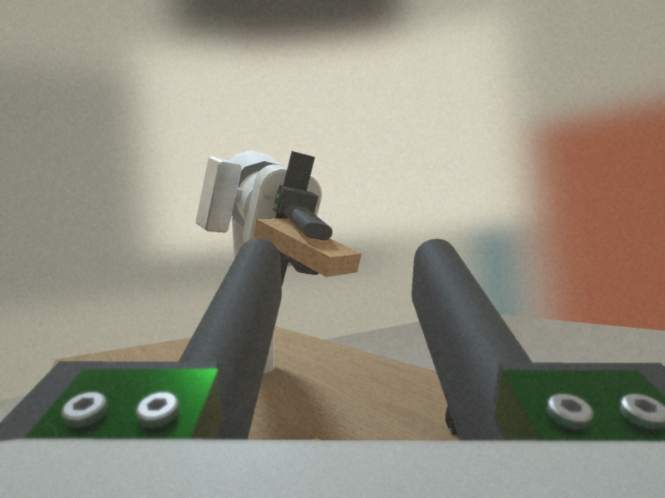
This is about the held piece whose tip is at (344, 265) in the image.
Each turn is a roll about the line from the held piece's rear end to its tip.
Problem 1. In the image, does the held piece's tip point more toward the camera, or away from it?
Toward

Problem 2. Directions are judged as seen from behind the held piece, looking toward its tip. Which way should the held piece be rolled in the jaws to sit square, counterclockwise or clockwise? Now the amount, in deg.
Counterclockwise, 5.0°

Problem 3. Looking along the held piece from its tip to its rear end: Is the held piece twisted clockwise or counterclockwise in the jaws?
Counterclockwise
